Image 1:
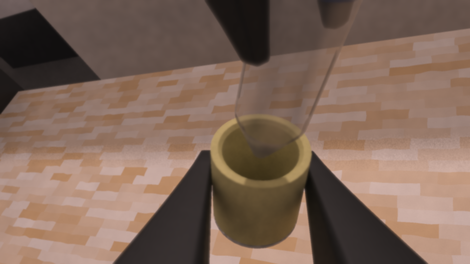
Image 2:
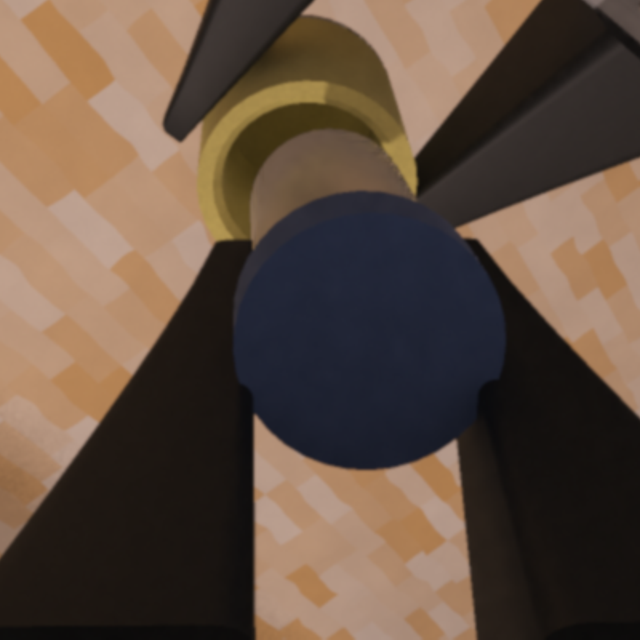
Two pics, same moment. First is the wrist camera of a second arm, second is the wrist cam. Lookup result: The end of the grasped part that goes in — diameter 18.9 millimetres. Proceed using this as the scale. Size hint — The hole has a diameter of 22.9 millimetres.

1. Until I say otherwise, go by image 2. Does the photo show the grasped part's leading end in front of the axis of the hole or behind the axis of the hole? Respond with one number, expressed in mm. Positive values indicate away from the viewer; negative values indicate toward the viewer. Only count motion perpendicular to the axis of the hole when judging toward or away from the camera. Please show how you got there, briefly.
Image 2: tip at (320, 176), hole at (306, 185)
Image 1: tip at (260, 151), hole at (260, 147)
Let g be the gap along the axis, d the offset away from image 2's camera, and s the offset to the right in image 2
s ≈ 1.9 mm
In image 2 it looks -1.1 mm out along the axis: 0.39 g + 0.92 d - 0.01 s = -1.1
In image 1 it looks -1.1 mm out along the axis: 0.69 g + 0.45 d - 0.57 s = -1.1
Solving: g = 1.0 mm, d = -1.6 mm
Final answer: -1.6
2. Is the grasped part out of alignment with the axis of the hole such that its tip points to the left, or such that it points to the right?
Left
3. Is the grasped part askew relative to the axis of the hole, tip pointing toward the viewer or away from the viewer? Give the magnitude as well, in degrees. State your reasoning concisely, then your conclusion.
Tip at (320, 176)
50 mm back along its center line: (353, 288)
If it were straight, that would be at (345, 374)
The difference has a component of 80.2 px toward the viewer
At about 9.07 px/mm, that's 80.2 / 9.07 = 8.8 mm
Its rear end leans asin(8.8 / 50) = 10° that way, so its tip points away from the viewer
Final answer: 10° away
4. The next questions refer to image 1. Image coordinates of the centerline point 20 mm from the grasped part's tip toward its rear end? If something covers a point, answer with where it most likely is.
(274, 106)
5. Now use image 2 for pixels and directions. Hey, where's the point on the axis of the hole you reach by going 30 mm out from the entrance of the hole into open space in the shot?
(317, 289)
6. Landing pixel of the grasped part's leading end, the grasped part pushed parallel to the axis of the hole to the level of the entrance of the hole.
(319, 173)
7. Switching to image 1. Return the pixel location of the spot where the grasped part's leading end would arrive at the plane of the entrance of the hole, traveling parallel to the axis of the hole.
(260, 153)
